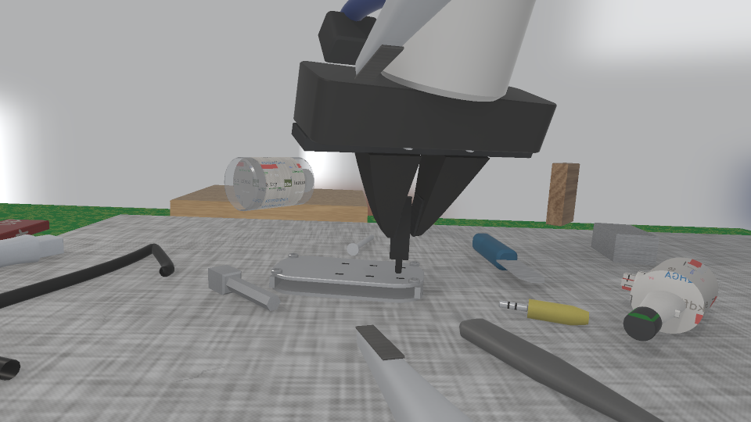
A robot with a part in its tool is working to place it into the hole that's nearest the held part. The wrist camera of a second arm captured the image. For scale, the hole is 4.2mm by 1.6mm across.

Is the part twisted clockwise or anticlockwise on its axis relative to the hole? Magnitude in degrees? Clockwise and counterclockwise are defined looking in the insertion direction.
Hard to tell from this view: probably between 41° clockwise and 27° anticlockwise. A closer look or another angle would help.

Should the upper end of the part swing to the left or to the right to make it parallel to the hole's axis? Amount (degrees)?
0°

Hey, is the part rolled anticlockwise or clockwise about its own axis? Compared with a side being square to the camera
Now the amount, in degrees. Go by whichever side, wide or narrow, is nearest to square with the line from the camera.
Hard to tell from this view: somewhere between 53° clockwise and 16° anticlockwise. I'd look again from closer, or from another side.

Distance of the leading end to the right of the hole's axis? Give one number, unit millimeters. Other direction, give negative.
-1.3

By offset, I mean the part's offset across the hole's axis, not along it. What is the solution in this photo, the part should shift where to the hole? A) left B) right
B

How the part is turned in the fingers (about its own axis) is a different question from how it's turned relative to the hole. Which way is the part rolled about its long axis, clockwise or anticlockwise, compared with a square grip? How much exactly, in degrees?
Can't tell exactly from this view: somewhere between 90° clockwise and 22° clockwise. I'd look again from closer, or from another side.
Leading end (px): (398, 273)
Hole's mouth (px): (400, 278)
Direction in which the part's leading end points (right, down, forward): [-0.04, 0.99, 0.16]
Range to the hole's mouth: 24.7 cm

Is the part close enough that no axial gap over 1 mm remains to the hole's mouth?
No
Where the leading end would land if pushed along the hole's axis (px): (397, 278)
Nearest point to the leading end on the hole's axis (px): (400, 272)
